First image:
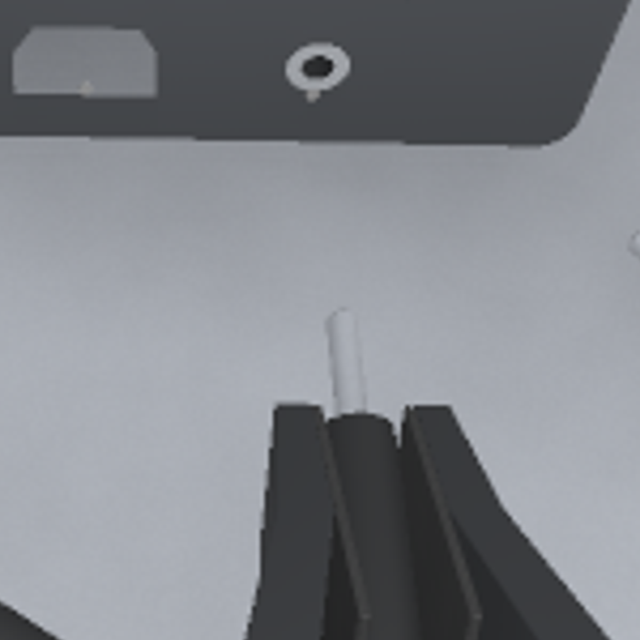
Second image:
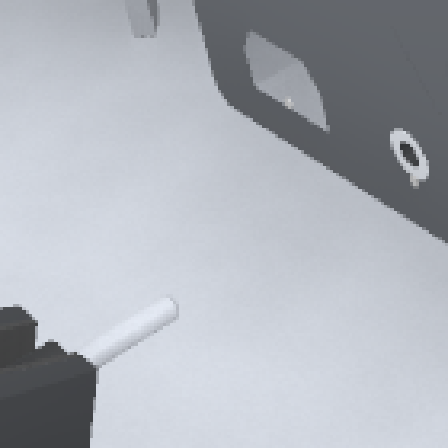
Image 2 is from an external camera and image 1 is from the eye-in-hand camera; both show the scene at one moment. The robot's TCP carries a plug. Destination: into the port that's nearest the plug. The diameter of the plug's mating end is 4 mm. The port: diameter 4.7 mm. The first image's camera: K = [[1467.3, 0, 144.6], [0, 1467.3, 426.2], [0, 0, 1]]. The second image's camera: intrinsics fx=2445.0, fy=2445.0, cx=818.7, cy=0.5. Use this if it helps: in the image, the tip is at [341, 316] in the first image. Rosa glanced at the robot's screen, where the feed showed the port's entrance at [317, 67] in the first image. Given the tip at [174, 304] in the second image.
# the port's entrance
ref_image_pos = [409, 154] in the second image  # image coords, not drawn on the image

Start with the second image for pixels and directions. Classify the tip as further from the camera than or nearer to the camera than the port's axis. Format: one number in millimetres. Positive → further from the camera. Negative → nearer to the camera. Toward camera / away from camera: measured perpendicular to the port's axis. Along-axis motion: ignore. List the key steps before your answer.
The second image: tip at [174, 304], port at [409, 154]
The first image: tip at [341, 316], port at [317, 67]
Let g be the gap along the axis, d the offset away from the second image's camera, and s the offset downward in the second image
s ≈ 0.4 mm
In the second image it looks 40.3 mm out along the axis: 0.91 g + 0.42 d = 40.3
In the first image it looks -0.5 mm across the axis (right is positive): -0.89 d + 0.46 s = -0.5
Solving: g = 43.9 mm, d = 0.8 mm
=> 0.8
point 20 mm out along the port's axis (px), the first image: [329, 172]
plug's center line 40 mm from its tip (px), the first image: [371, 597]
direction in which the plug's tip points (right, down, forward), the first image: [-0.02, -0.85, 0.53]
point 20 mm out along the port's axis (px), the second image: [306, 218]
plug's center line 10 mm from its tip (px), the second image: [115, 340]
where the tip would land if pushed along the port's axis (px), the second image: [409, 157]
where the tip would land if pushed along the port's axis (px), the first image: [314, 71]
